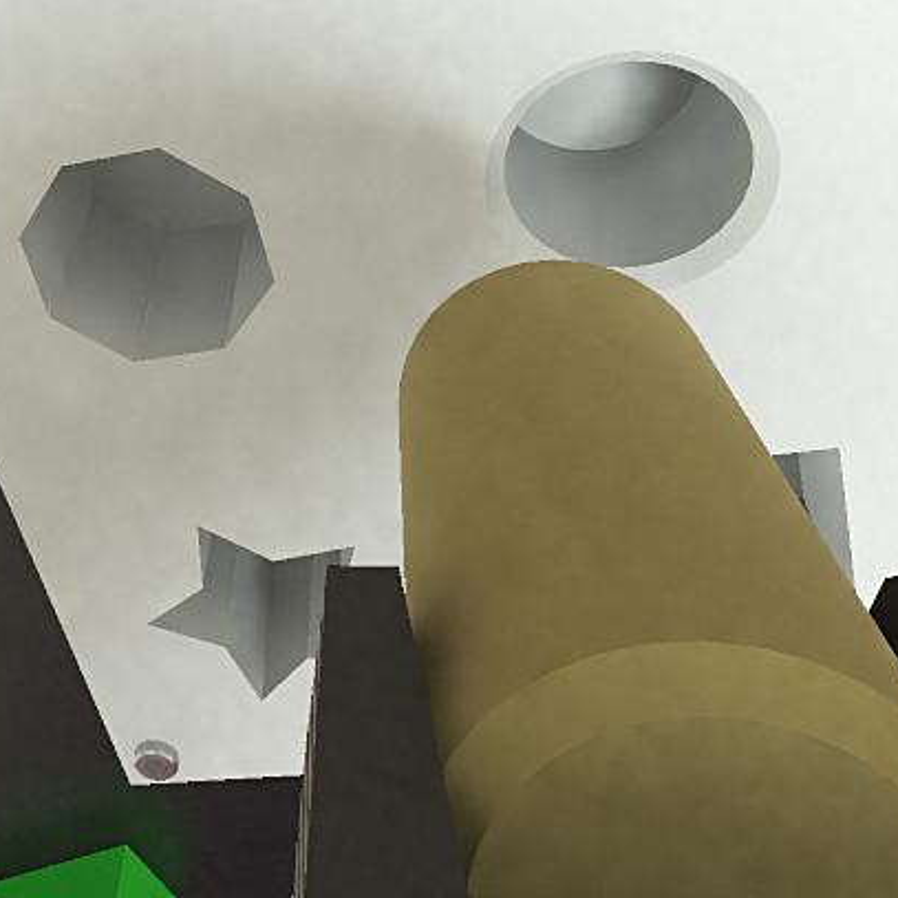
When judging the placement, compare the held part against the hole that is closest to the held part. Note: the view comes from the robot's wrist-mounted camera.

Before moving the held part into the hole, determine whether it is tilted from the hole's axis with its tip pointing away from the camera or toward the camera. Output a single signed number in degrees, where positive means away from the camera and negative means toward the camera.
16
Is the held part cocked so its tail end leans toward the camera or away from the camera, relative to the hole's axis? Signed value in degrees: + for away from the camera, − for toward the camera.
-16
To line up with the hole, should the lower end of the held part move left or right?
right
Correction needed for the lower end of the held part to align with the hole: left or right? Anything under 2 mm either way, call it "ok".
right
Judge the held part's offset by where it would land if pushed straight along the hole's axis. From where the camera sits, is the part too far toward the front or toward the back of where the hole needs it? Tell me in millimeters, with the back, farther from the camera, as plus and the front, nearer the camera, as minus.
-4 mm
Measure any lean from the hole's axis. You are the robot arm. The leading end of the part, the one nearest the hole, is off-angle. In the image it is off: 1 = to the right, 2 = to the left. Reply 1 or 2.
2
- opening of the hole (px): x=629, y=178
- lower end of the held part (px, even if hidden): x=551, y=396
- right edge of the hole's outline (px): x=757, y=154
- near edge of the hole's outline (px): x=607, y=73
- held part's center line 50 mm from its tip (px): x=688, y=851
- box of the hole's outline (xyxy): [505, 70, 758, 278]
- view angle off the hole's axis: 32 deg
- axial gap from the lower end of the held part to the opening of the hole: 36 mm
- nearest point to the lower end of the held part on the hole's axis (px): x=699, y=413
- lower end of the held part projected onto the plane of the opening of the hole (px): x=515, y=167
